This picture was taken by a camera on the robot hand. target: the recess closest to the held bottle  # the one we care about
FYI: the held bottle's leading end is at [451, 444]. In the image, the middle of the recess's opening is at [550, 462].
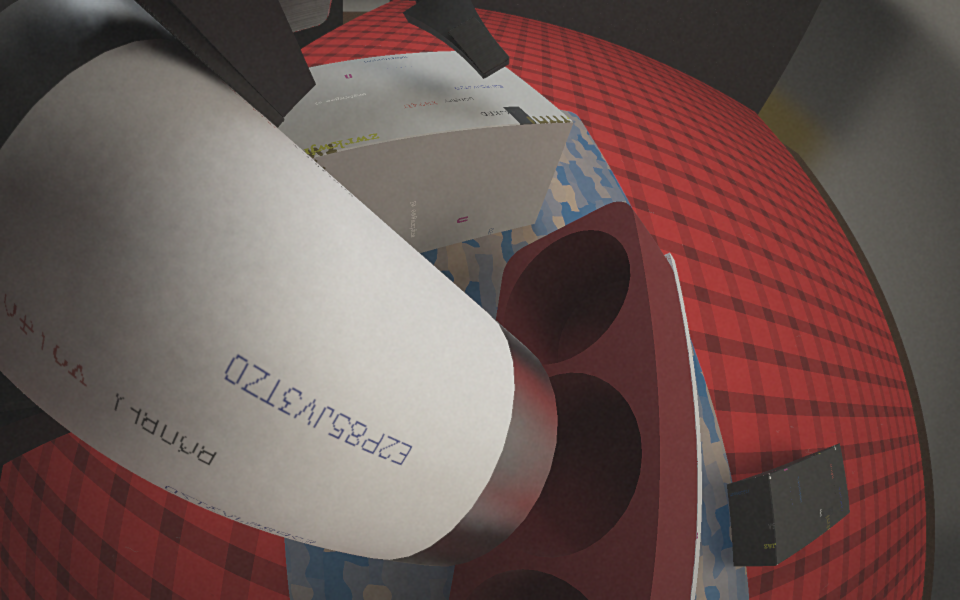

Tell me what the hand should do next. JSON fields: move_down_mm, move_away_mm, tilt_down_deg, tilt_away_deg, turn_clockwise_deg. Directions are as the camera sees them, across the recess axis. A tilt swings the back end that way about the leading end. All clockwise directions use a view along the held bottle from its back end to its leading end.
{"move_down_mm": -3.4, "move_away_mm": 4.2, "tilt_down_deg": 4, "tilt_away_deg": 5, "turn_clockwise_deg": 0}
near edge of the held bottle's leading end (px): [543, 476]
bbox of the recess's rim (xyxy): [481, 373, 641, 557]
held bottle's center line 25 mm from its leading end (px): [361, 401]
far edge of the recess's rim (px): [487, 444]
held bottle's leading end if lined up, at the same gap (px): [445, 427]
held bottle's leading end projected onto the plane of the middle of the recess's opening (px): [557, 475]
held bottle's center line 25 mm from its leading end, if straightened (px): [352, 408]
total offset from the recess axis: 5.4 mm
